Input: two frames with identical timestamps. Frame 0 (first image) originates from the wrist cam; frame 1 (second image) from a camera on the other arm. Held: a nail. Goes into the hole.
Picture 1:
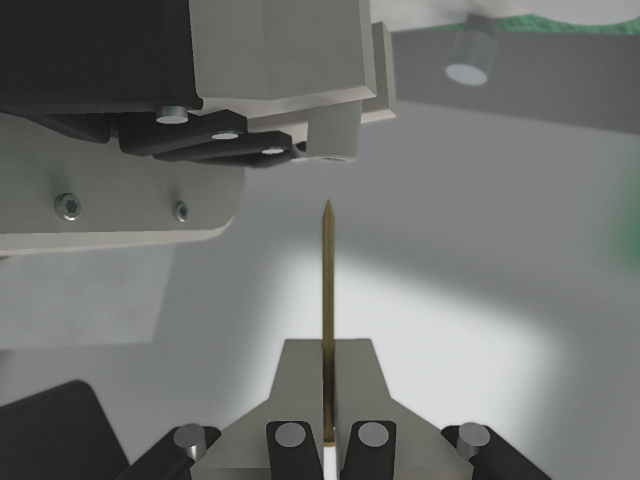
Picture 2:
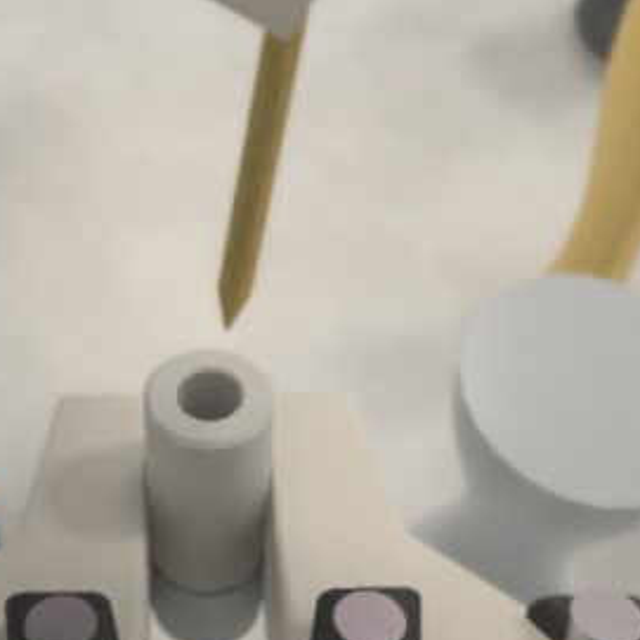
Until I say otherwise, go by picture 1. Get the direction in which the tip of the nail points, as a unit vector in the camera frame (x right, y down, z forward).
[0.00, -0.99, -0.16]
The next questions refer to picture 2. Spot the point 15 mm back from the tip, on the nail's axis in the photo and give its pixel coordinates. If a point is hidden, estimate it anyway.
(261, 151)
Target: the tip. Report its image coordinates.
(226, 328)
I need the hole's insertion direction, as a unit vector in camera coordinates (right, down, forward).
[0.00, 0.79, 0.61]
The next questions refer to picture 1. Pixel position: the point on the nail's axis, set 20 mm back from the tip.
(328, 303)
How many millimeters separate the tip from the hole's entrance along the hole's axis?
7.1 mm
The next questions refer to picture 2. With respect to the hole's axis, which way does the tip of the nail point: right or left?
left
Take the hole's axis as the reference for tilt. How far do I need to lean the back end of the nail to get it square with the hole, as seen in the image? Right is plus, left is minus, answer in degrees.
-7°
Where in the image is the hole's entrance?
(209, 393)
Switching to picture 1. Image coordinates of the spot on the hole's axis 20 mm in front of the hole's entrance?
(323, 269)
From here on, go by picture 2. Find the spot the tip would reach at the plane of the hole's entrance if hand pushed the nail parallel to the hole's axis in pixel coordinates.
(225, 397)
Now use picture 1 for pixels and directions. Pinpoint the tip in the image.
(328, 198)
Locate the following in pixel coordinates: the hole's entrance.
(331, 159)
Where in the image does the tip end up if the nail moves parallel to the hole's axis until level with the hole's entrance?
(331, 160)
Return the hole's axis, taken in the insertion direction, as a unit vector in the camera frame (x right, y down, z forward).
[0.08, -1.00, -0.06]
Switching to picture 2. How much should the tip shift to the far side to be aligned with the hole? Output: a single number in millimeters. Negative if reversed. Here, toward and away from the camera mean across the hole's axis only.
0.4
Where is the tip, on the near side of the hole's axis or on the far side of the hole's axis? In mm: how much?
0.4 mm to the near side
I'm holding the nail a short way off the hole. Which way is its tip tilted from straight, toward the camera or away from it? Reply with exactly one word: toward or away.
toward
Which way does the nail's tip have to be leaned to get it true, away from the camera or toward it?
Away
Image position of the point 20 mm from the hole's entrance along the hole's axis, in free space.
(212, 178)
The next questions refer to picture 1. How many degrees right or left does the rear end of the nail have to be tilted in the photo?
4° left.
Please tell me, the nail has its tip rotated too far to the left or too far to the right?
Too far to the left.
